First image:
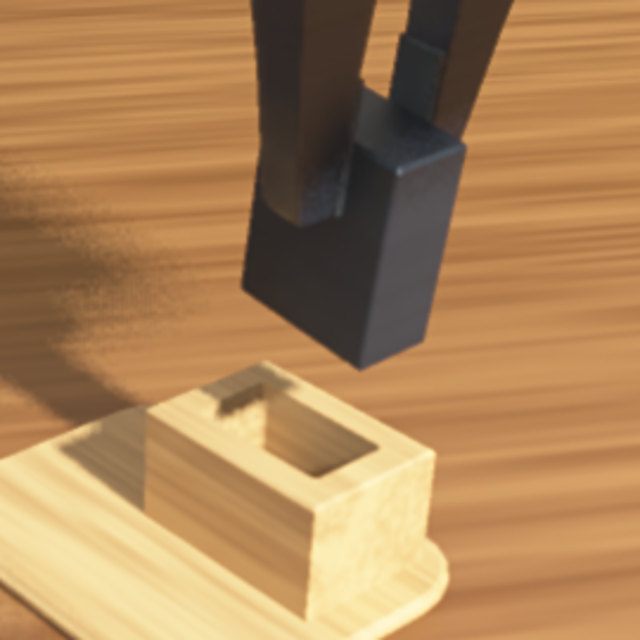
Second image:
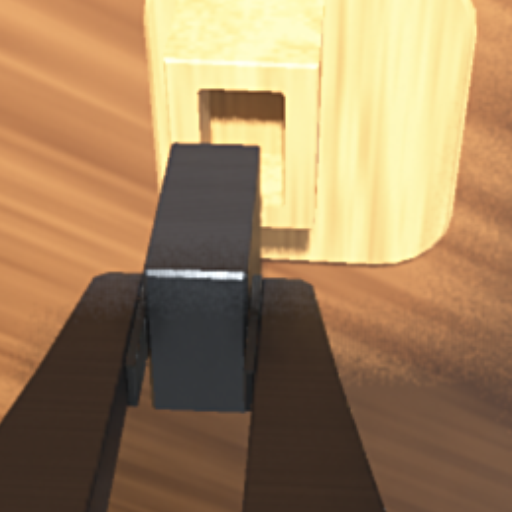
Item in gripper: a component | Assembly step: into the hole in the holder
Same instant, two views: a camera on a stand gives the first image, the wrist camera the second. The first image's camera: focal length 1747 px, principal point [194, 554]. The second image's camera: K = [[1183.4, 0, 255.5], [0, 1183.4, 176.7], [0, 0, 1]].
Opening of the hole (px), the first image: [288, 428]
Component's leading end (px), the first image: [330, 317]
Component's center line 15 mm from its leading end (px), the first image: [351, 201]
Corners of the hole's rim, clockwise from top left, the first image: [195, 410], [264, 381], [384, 447], [315, 480]
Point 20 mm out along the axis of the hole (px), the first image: [299, 276]
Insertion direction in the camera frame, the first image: [-0.03, 0.82, 0.57]
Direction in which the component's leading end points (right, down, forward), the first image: [-0.10, 0.75, 0.66]
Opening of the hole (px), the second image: [242, 150]
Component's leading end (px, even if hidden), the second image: [217, 209]
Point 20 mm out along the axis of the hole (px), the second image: [227, 255]
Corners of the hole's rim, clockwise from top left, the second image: [197, 87], [285, 91], [284, 207], [203, 203]
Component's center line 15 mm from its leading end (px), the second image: [206, 286]
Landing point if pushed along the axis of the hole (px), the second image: [230, 127]
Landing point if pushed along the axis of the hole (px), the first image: [320, 437]
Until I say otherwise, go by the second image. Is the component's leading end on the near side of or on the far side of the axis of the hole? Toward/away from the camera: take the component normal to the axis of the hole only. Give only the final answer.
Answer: Near side
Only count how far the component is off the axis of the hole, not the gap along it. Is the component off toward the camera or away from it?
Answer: toward
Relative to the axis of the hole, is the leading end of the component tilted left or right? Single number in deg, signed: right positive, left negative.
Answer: -0.4
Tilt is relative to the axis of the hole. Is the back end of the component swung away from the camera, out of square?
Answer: No
